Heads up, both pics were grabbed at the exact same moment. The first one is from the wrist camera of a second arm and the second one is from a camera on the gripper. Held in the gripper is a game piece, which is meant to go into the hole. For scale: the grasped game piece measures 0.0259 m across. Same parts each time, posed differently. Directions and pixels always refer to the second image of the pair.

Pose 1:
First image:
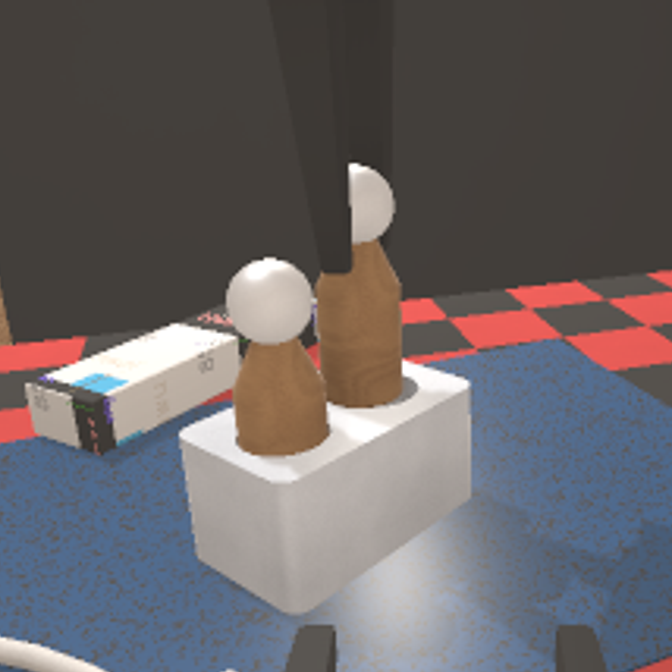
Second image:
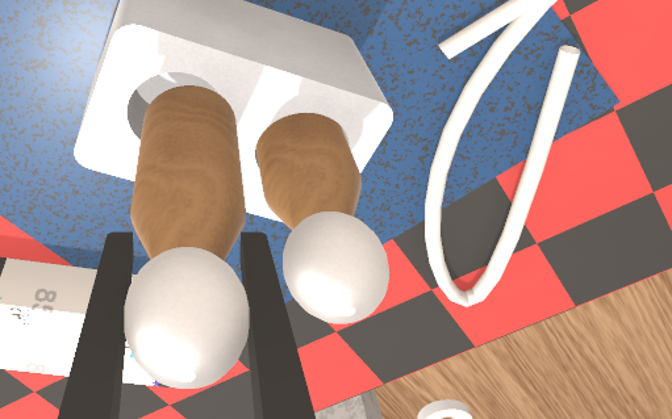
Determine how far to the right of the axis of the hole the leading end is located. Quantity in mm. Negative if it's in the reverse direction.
4.0

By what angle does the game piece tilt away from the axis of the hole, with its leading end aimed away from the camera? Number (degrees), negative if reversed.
1

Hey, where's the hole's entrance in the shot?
[175, 113]

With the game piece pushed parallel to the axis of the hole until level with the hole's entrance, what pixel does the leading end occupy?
[189, 123]

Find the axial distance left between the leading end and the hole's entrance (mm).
0.4 mm

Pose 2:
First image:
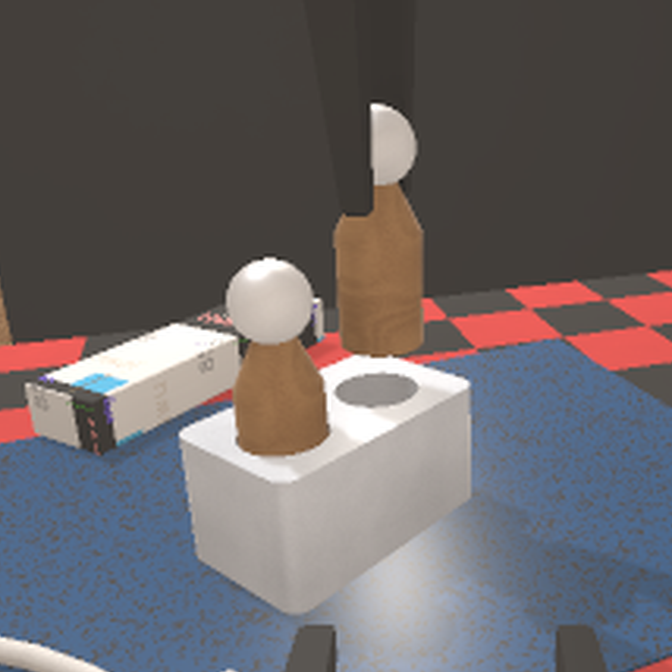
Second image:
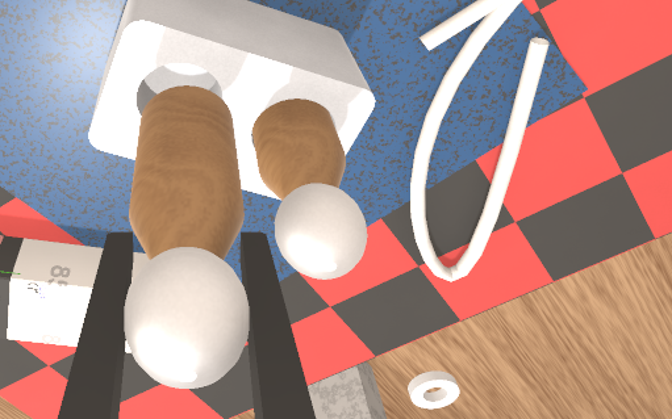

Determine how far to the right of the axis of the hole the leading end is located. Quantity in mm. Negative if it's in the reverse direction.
2.1

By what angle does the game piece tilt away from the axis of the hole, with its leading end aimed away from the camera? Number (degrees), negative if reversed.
1

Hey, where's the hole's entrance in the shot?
[179, 100]

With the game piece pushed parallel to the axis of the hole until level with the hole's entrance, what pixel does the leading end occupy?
[186, 90]

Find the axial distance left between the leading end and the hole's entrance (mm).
17.5 mm

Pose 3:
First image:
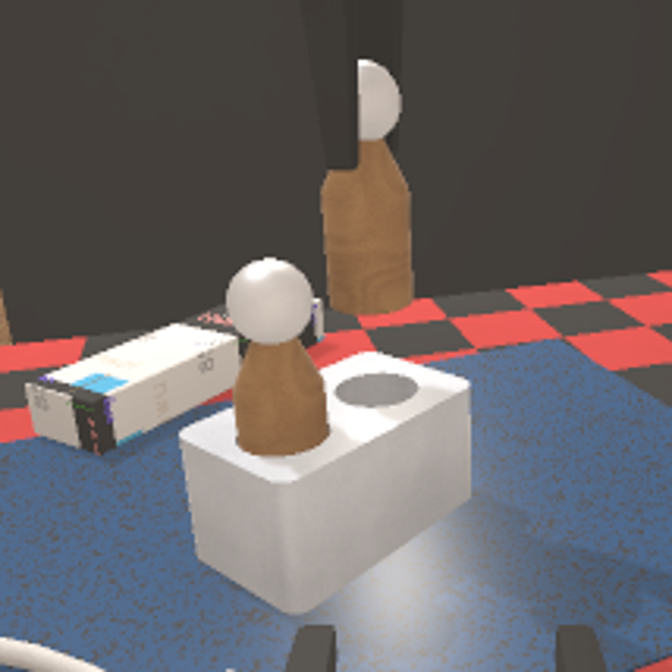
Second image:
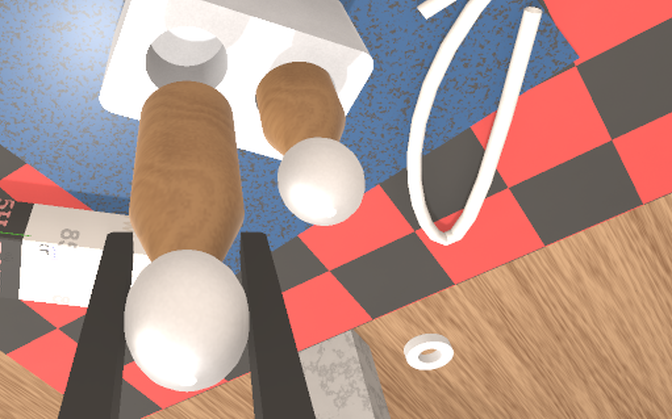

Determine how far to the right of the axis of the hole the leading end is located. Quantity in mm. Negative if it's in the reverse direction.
0.0

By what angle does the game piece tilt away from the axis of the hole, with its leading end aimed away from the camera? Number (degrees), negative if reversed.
0

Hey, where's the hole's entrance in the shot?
[186, 63]

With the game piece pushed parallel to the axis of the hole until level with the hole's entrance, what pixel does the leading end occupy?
[186, 63]

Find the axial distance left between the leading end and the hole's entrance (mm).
29.6 mm

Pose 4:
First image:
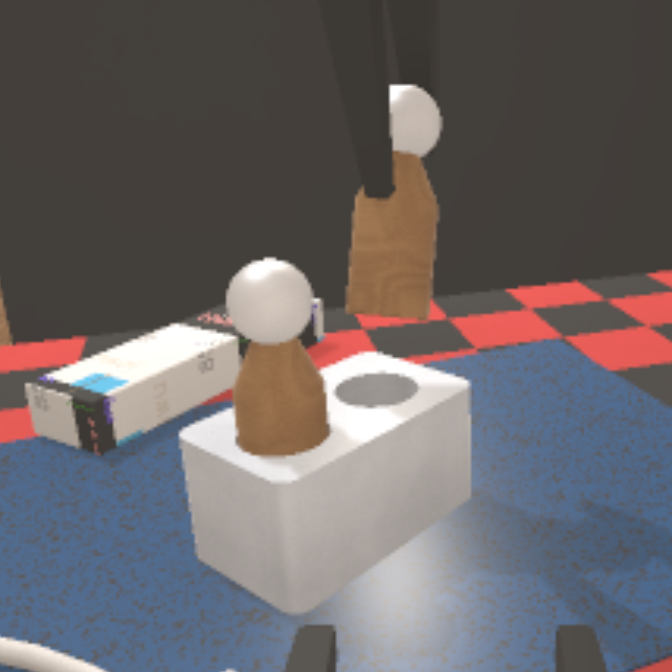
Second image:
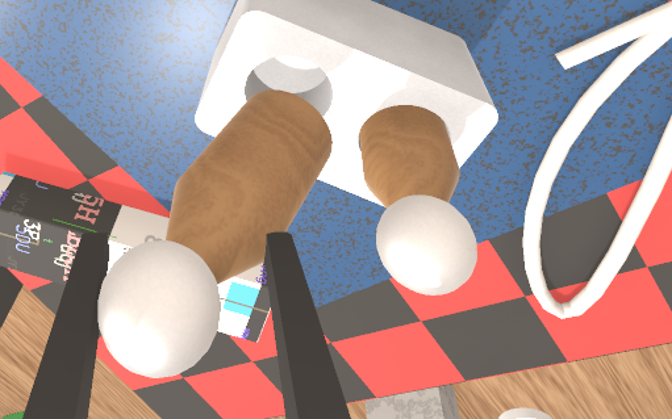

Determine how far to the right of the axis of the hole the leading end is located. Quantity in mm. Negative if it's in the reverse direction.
0.2

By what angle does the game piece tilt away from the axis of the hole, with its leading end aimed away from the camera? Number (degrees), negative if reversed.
0

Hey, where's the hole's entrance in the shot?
[288, 93]

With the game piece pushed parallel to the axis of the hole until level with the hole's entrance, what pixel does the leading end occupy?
[289, 79]

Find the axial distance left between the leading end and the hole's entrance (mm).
25.3 mm

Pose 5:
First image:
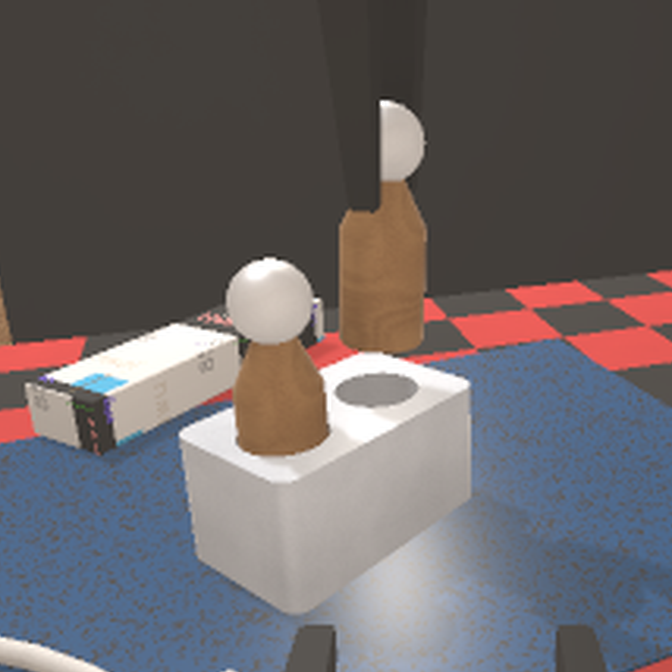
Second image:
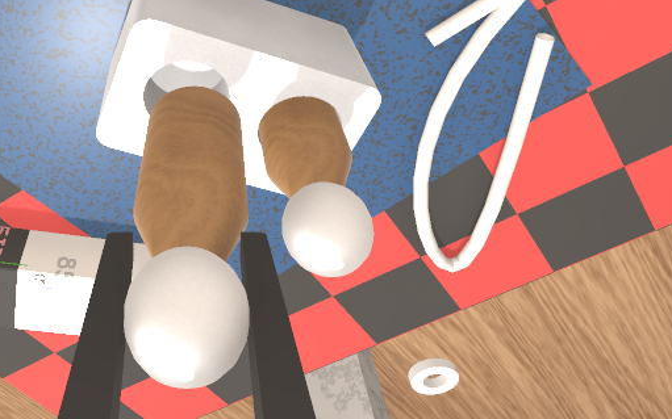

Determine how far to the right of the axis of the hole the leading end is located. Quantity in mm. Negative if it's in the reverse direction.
2.3

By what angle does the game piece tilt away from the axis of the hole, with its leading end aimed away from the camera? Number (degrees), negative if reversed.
3

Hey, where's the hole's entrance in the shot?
[186, 98]

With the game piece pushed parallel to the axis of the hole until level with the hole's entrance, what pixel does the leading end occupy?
[194, 87]

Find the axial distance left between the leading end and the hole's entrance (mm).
18.4 mm

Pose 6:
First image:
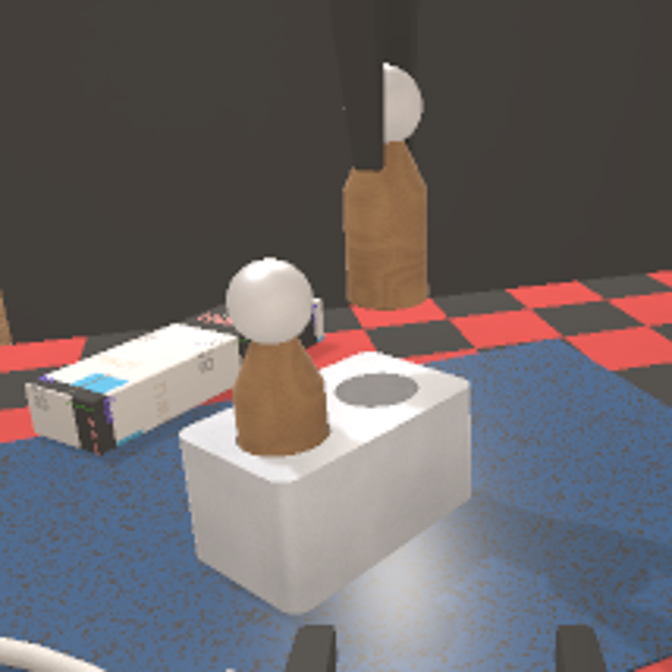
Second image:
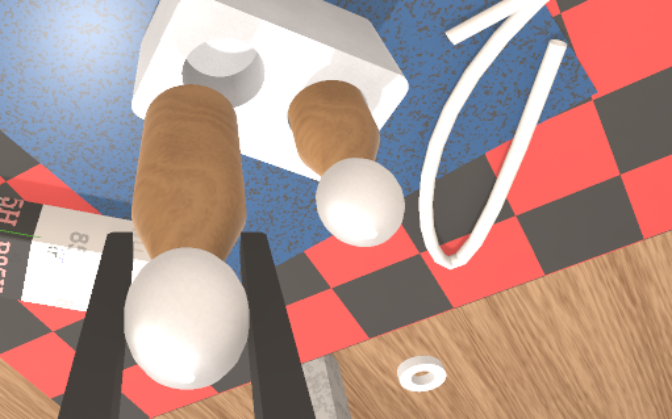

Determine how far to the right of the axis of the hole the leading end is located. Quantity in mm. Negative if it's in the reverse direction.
-10.5

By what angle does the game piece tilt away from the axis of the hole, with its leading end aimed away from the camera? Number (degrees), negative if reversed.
1

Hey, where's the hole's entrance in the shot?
[223, 74]

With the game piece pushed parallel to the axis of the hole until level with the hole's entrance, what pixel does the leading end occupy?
[190, 70]

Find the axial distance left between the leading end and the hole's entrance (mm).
27.6 mm
